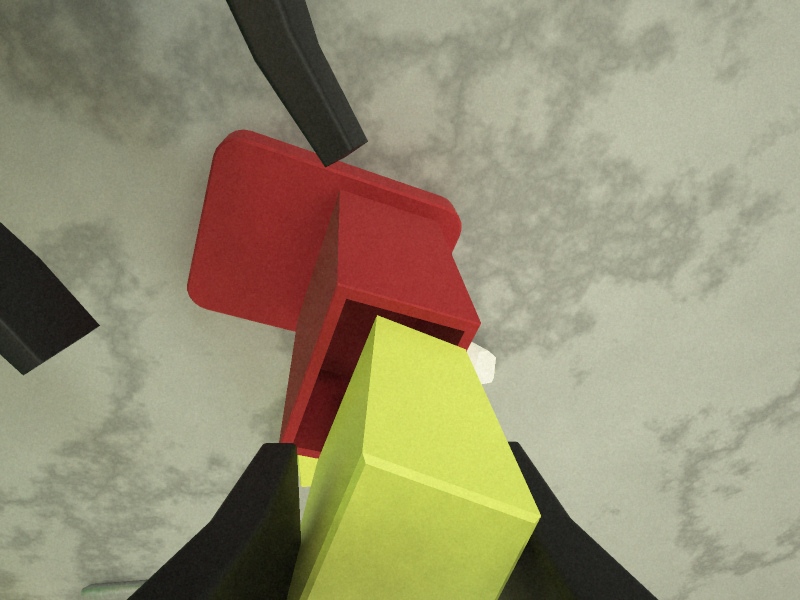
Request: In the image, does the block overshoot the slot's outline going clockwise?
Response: Yes.
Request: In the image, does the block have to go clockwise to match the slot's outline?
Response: No.
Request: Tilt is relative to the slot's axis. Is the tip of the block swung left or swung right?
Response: It's swung right.
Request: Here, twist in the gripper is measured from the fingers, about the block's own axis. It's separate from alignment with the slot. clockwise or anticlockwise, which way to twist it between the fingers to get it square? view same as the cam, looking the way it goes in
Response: anticlockwise
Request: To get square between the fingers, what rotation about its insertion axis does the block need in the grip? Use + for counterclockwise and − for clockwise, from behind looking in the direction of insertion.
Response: 22°
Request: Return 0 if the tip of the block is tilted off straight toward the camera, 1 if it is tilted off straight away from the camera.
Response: 1
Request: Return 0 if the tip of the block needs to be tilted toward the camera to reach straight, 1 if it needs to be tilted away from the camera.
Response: 0
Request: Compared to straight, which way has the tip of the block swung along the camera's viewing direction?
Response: Away from the camera
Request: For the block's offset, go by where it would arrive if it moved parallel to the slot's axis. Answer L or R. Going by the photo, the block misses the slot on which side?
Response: R
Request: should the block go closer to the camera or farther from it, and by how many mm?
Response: farther from the camera, 1.2 mm
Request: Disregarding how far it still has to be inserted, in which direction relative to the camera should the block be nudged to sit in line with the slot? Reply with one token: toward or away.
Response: away
